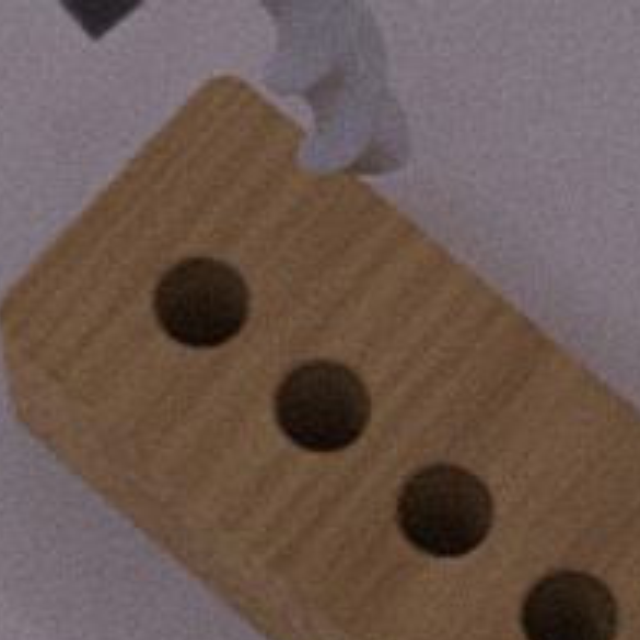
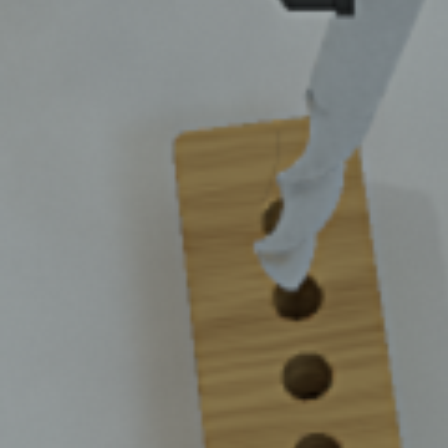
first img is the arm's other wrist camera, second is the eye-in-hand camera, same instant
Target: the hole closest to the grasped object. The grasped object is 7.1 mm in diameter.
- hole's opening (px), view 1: (323, 404)
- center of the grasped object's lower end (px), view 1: (356, 149)
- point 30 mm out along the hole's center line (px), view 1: (351, 264)
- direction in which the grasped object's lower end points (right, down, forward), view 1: [0.17, 0.01, 0.99]
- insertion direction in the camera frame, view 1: [0.00, 0.18, 0.98]
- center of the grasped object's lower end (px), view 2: (277, 266)
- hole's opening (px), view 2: (306, 375)
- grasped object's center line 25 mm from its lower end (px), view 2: (313, 172)
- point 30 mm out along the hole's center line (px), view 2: (291, 298)
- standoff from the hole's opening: 44.9 mm
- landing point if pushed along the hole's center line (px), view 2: (302, 387)
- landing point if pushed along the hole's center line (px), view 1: (313, 382)

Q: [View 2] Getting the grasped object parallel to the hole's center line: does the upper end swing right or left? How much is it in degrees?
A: 13° left

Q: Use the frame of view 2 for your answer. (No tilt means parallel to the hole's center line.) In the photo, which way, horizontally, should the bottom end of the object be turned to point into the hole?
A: Right

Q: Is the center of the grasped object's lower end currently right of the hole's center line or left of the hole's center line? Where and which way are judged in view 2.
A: left

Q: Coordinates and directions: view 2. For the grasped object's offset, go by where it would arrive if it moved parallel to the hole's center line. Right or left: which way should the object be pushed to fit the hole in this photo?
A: It should be pushed to the right.

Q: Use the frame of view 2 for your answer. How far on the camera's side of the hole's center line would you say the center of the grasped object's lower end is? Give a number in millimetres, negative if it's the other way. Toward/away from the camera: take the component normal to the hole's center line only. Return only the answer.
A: 1.7
